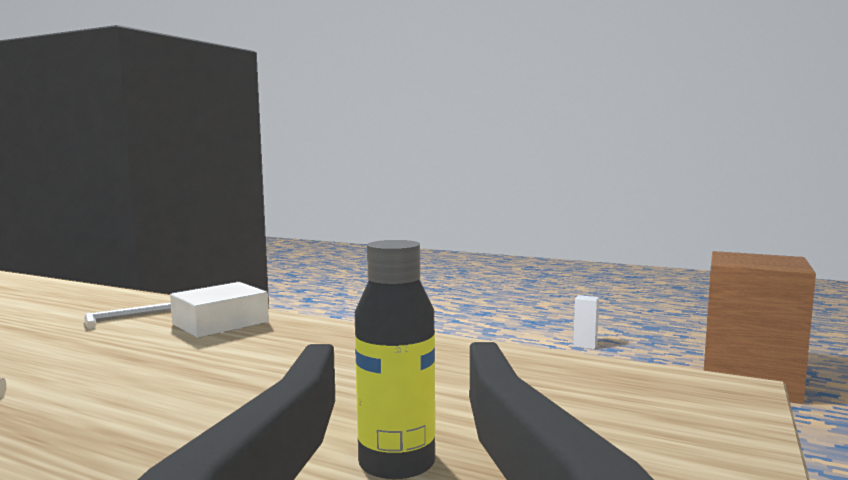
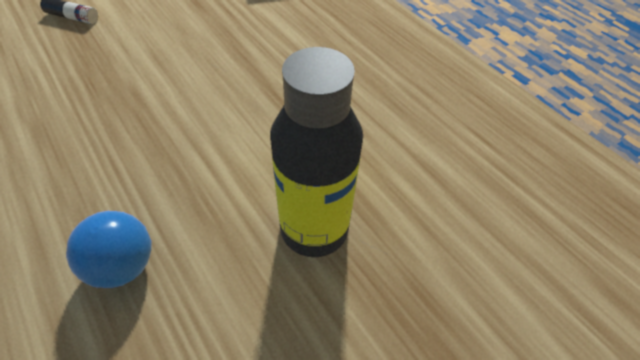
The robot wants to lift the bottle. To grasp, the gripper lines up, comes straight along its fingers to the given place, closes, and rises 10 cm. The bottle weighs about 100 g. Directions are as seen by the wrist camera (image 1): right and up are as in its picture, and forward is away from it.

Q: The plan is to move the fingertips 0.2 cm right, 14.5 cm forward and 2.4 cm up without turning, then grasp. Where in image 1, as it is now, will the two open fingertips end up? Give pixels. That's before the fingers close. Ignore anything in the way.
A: (379, 267) and (452, 266)

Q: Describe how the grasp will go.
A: A finger hits the bottle on the way in.

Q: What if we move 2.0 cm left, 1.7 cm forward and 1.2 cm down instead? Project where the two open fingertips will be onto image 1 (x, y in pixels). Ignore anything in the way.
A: (278, 402) and (401, 400)

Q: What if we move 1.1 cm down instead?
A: (334, 414) and (469, 412)

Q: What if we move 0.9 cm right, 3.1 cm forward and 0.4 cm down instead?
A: (374, 365) and (488, 363)
